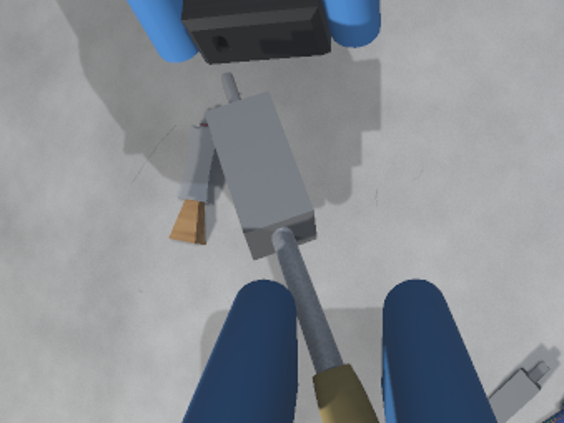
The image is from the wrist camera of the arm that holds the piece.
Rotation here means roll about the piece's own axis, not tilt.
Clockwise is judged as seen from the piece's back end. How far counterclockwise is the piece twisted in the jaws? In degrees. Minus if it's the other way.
+1
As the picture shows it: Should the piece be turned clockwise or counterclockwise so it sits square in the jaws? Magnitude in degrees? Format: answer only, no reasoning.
clockwise, 1°
